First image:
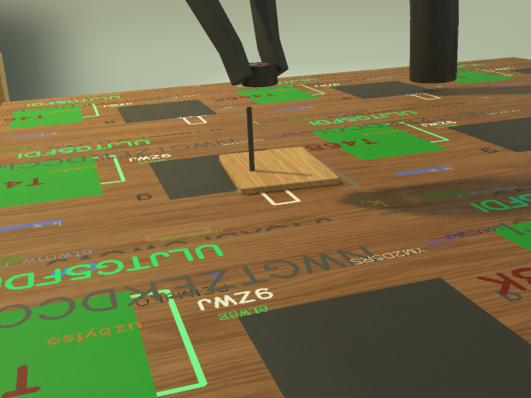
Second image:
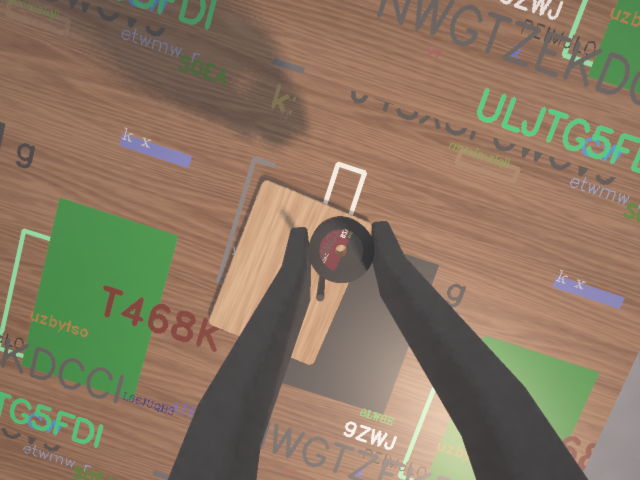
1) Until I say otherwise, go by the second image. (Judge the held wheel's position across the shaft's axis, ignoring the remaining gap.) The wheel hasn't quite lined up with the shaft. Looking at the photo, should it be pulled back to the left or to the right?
It should be pulled back to the left.
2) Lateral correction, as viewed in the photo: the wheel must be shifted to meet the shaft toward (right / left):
Left
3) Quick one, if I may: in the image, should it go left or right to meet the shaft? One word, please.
left
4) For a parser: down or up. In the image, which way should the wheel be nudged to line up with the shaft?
down
